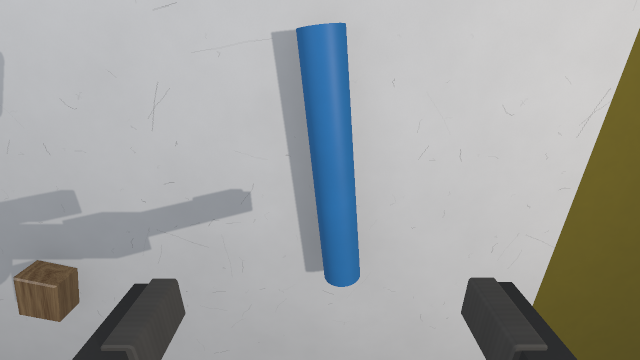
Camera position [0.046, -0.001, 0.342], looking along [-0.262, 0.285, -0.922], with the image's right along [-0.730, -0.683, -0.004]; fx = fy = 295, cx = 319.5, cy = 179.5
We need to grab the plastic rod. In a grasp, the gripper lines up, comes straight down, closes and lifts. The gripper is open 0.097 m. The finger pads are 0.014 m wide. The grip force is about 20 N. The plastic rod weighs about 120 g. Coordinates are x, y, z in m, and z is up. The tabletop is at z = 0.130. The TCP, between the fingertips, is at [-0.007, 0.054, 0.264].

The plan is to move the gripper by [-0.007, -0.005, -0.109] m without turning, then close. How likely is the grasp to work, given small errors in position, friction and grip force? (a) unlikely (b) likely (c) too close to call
a
